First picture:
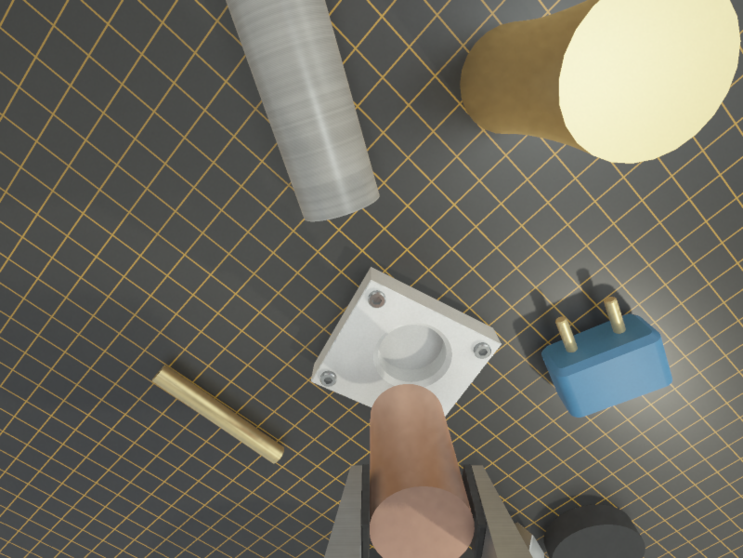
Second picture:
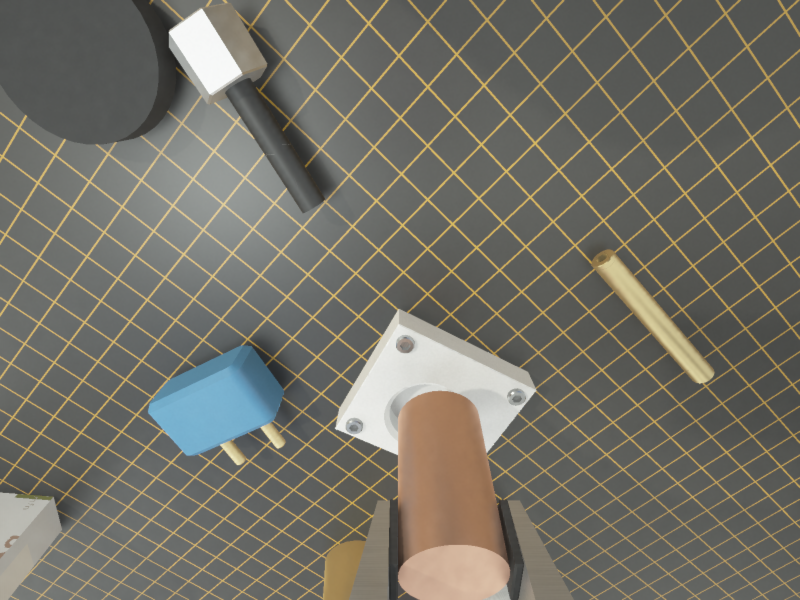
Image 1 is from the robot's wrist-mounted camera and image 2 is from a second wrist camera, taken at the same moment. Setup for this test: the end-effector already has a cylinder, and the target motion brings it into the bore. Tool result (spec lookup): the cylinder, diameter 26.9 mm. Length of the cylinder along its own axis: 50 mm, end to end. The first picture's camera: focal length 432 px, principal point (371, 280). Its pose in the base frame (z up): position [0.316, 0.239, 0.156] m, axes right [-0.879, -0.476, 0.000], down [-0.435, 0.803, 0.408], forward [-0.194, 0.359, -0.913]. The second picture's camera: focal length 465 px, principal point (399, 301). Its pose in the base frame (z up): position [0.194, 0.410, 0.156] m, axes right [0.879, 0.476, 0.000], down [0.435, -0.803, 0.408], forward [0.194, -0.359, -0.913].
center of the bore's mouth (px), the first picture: (412, 357)
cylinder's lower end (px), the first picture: (406, 416)
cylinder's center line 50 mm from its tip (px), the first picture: (421, 529)
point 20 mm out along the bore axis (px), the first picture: (417, 389)
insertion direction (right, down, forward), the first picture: [0.00, -0.41, 0.91]
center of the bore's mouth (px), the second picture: (424, 417)
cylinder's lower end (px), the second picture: (438, 420)
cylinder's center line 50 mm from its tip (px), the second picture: (453, 576)
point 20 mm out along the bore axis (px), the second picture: (427, 454)
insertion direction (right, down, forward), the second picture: [0.00, -0.41, 0.91]
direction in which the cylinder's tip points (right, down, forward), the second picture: [0.00, -0.53, 0.85]
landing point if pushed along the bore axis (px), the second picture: (434, 388)
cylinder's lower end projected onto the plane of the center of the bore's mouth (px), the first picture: (403, 384)

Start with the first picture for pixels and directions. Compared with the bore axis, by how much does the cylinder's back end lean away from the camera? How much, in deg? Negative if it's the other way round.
-7.9

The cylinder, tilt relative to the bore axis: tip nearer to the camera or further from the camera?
further

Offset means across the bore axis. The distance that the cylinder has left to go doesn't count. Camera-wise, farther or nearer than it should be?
Farther

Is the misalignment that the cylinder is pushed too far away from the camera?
Yes

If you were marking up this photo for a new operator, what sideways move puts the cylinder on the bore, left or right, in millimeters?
Right, 5.1 mm

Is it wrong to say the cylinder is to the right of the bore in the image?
Yes

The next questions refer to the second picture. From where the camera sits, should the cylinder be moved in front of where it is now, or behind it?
behind

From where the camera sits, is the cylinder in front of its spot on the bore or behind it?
in front
